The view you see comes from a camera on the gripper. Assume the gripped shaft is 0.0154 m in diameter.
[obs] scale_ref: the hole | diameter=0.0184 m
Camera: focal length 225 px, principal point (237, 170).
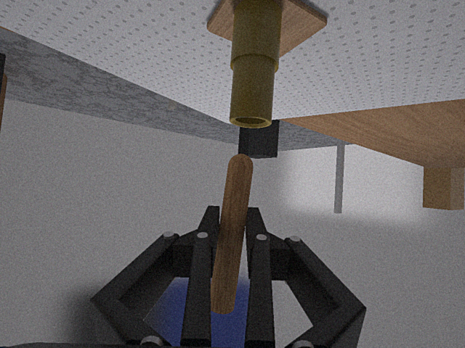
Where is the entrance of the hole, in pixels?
(250, 122)
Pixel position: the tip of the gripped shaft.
(242, 154)
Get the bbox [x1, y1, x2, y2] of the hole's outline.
[234, 118, 265, 126]
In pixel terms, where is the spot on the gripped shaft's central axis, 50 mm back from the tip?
(230, 237)
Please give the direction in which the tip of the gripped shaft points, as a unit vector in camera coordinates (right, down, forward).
[0.14, -0.99, 0.05]
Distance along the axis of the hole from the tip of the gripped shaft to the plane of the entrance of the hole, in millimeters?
19.0 mm
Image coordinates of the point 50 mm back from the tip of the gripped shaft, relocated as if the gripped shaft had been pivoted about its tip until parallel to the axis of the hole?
(236, 238)
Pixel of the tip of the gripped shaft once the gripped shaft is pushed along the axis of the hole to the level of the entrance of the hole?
(244, 123)
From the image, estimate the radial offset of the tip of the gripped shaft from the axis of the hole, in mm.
3.8 mm
